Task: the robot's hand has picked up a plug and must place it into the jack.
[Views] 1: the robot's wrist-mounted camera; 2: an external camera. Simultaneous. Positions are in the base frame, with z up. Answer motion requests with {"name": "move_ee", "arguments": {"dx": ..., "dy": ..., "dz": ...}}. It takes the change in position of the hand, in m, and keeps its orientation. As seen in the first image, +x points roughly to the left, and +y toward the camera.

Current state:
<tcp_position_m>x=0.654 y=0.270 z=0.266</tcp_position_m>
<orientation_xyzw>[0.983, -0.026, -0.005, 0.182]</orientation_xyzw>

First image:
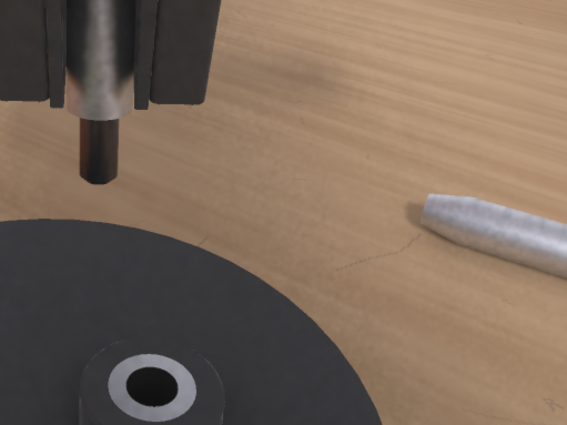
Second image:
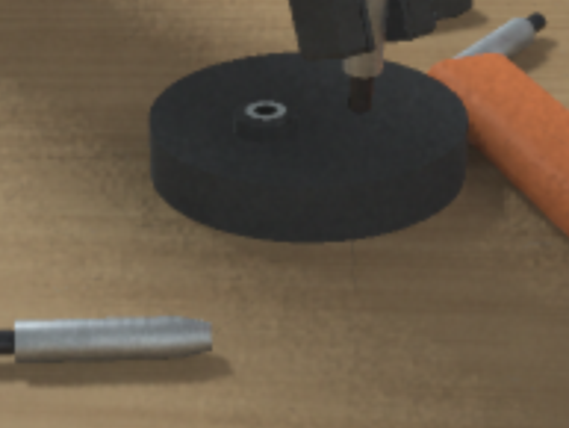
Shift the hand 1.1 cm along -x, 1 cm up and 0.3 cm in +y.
{"name": "move_ee", "arguments": {"dx": -0.011, "dy": 0.003, "dz": 0.010}}
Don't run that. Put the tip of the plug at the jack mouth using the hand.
{"name": "move_ee", "arguments": {"dx": -0.005, "dy": 0.030, "dz": -0.010}}
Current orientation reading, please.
[0.983, -0.026, -0.005, 0.182]
